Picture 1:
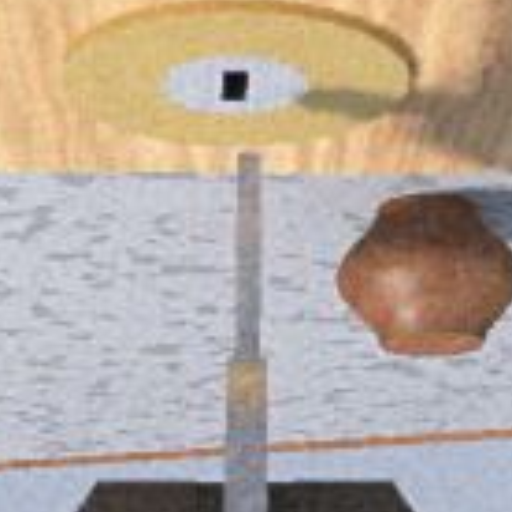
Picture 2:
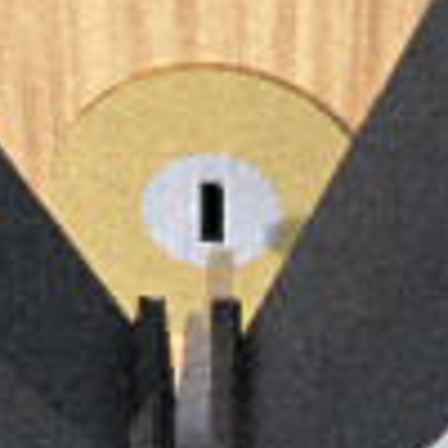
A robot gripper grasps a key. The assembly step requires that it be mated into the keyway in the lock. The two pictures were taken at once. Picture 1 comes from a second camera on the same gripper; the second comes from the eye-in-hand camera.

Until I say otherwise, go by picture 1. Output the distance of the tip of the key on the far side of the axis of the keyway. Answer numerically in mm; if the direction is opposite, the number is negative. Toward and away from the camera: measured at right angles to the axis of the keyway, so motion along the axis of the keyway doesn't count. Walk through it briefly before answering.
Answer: Picture 1: tip at (249, 156), keyway at (234, 85)
Picture 2: tip at (222, 258), keyway at (210, 211)
Let g be the gap along the axis, d the offset away from picture 1's camera, and s the offset to the right in picture 1
s ≈ 1.3 mm
In picture 1 it looks 5.9 mm out along the axis: 0.92 g + 0.38 d = 5.9
In picture 2 it looks 4.1 mm out along the axis: 0.58 g + 0.81 d - 0.06 s = 4.1
Solving: g = 6.1 mm, d = 0.8 mm
Final answer: 0.8

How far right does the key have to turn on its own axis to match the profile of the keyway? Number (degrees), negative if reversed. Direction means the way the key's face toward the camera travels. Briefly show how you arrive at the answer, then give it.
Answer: Across its tip, its midline runs from (237, 156) to (261, 156)
Matched to the keyway, that would run from (237, 155) to (261, 156)
So it's rolled about 1° left
Final answer: 1
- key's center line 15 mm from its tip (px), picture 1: (247, 331)
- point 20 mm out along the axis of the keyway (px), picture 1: (234, 315)
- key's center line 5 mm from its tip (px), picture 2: (220, 293)
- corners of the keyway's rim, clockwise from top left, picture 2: (198, 180), (222, 180), (223, 243), (199, 242)
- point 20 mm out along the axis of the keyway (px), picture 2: (202, 349)
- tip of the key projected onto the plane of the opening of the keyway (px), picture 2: (224, 218)
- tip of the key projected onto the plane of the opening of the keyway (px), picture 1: (249, 88)
